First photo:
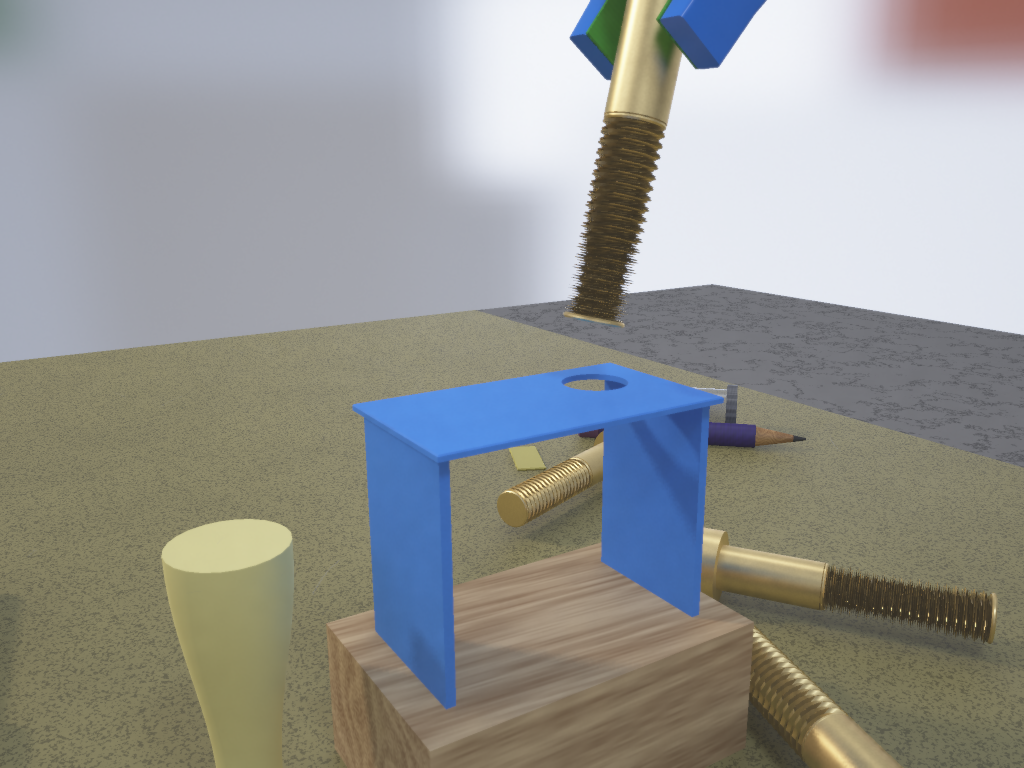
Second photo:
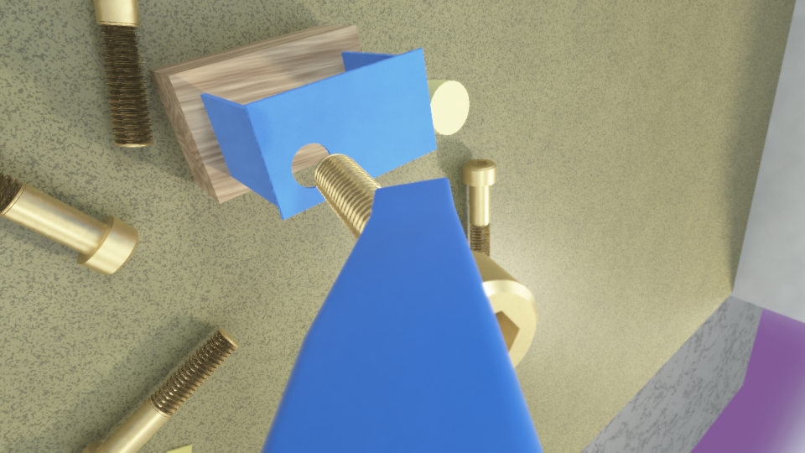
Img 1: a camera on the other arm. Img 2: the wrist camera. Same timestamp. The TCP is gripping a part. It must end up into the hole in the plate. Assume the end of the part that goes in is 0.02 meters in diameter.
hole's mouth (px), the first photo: [594, 382]
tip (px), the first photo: [593, 322]
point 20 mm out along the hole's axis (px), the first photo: [595, 319]
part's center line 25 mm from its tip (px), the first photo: [610, 241]
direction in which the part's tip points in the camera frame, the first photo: [-0.19, 0.98, 0.11]
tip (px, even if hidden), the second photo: [335, 174]
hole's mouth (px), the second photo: [312, 166]
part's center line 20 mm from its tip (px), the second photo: [349, 190]
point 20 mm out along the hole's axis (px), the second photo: [334, 175]
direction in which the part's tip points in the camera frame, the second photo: [-0.40, -0.41, 0.82]
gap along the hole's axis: 19 mm
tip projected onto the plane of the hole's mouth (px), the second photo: [314, 165]
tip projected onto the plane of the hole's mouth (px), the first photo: [592, 382]

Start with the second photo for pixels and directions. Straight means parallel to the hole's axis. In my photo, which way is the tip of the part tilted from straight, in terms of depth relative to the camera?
Away from the camera

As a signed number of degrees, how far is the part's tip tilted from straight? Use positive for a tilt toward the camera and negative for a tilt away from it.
-10°

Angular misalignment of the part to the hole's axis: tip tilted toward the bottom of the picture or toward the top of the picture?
up

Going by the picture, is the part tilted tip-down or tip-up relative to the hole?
tip-up

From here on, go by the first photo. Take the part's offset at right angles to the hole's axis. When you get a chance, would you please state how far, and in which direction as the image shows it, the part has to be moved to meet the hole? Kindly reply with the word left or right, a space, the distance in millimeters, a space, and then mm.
right 1 mm

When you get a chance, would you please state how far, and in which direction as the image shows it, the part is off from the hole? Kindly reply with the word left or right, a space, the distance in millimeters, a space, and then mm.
left 1 mm

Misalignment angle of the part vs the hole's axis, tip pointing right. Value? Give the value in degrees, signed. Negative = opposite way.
-11

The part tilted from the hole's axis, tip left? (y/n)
yes
